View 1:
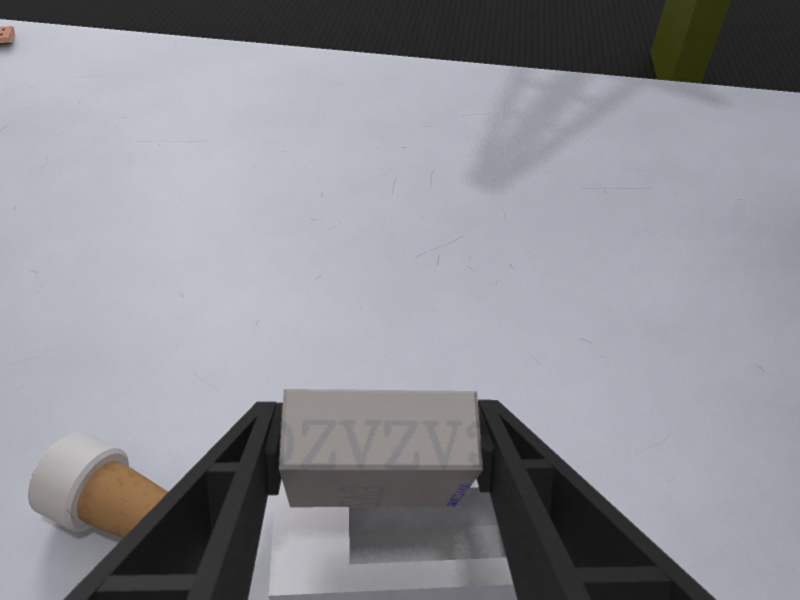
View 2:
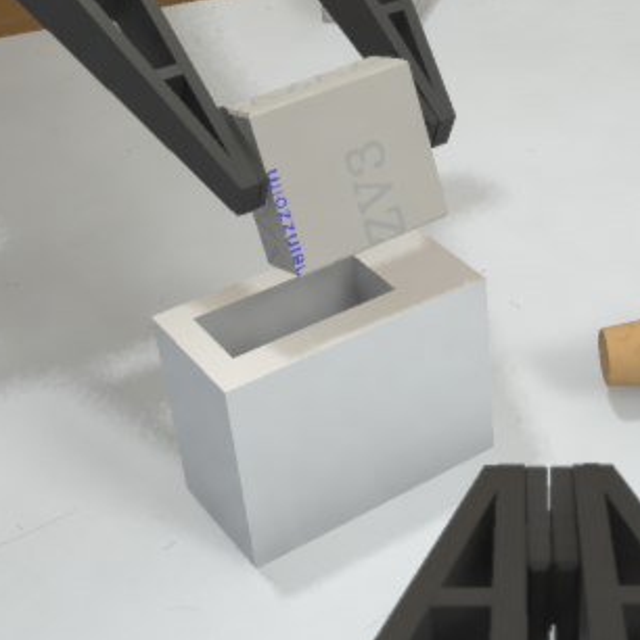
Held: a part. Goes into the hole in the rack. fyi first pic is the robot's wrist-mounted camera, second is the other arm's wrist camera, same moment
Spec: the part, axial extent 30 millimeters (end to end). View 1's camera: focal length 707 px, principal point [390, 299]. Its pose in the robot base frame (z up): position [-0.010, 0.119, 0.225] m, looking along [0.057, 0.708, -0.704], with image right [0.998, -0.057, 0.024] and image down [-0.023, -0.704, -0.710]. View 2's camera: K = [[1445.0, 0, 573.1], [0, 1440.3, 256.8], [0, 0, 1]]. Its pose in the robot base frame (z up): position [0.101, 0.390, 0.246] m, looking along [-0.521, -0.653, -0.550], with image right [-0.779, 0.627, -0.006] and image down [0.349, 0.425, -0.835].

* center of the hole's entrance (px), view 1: [433, 523]
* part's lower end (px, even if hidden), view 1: [372, 473]
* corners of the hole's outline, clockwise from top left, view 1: [348, 492], [509, 486], [523, 556], [349, 564]
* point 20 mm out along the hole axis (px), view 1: [440, 469]
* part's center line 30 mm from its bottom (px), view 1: [381, 428]
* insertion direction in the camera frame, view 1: [-0.02, 0.71, 0.70]
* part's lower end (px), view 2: [360, 241]
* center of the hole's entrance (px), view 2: [295, 303]
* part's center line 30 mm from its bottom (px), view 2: [314, 84]
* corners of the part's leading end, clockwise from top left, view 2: [274, 266], [414, 208], [445, 216], [301, 277]
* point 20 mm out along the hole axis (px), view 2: [283, 211]
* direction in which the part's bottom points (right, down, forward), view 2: [0.22, 0.92, 0.34]
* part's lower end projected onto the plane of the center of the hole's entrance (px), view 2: [365, 292]
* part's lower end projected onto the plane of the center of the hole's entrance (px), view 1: [372, 503]

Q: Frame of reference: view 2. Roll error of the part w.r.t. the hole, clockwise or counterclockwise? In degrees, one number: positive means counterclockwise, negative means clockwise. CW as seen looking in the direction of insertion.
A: -2

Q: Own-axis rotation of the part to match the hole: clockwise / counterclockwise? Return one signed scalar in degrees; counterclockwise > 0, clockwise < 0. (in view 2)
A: 2

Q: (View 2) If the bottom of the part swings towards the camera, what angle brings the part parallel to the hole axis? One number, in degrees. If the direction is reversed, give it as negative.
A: -15

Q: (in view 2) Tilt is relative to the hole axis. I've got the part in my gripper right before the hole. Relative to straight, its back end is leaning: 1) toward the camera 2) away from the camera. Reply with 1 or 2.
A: 2

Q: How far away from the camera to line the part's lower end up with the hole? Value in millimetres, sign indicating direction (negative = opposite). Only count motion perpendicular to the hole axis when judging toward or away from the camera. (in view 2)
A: -1.0

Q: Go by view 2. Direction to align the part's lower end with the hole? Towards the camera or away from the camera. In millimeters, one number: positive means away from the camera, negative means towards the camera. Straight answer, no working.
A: -1.0

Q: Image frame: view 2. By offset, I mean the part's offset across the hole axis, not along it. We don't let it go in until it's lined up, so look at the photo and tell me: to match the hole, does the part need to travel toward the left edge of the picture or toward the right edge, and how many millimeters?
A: Toward the left edge, 13.0 mm

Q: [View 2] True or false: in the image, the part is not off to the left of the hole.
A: True
